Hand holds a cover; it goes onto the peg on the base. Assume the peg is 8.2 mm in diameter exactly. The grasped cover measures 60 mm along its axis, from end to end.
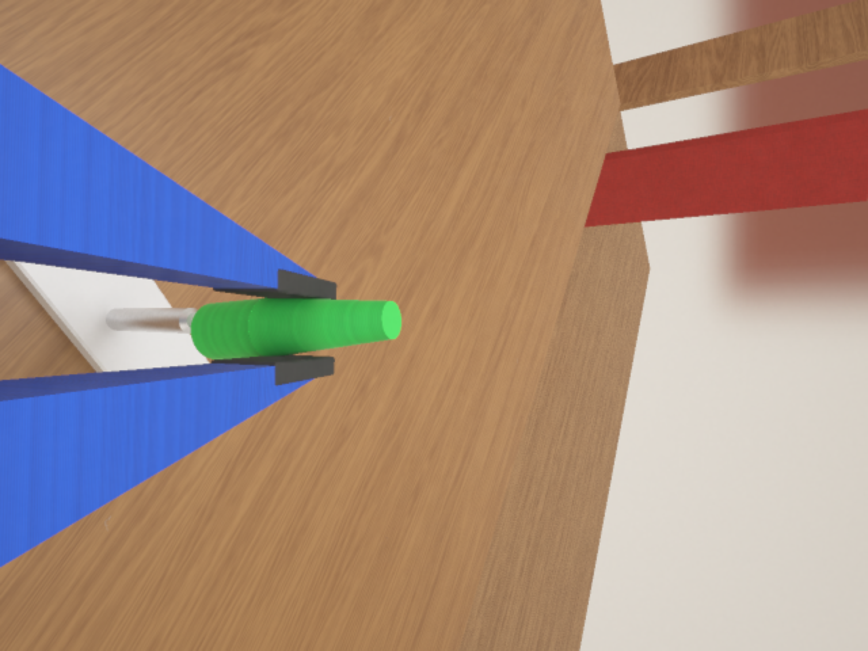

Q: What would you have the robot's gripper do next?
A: Swing the cover's back end 4° down in the image and 8° toward the camera, pivoting on its leading end. Move the cover 3.0 mm up in the image and 1.2 mm away from the camera. Then slide it straight on.
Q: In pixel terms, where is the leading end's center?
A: (214, 331)
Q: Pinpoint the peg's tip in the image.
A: (194, 320)
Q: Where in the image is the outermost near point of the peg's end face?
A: (186, 320)
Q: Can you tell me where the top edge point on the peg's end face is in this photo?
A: (194, 312)
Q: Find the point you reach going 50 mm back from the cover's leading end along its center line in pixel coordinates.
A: (355, 322)
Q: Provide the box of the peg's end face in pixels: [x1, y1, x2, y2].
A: [186, 312, 201, 328]
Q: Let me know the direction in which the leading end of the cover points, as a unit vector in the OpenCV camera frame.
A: [-0.90, 0.05, 0.44]
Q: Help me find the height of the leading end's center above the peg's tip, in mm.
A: 12.1 mm
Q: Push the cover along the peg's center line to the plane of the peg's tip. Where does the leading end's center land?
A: (190, 330)
